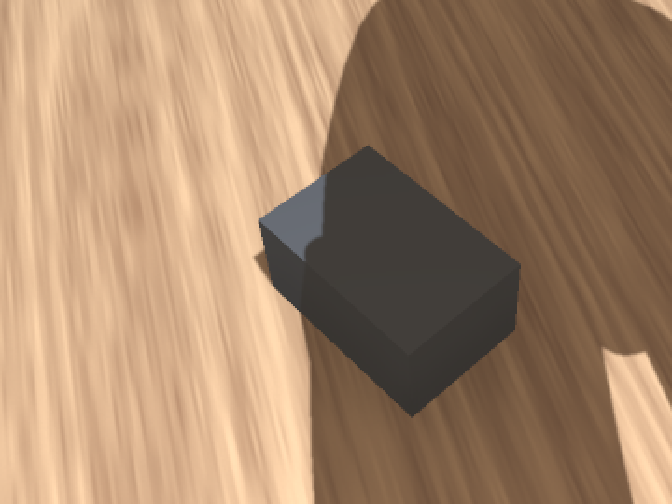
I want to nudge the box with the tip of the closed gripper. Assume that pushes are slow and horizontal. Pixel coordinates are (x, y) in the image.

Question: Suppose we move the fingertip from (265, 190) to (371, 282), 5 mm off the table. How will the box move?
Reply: It slides along with almost no turn.
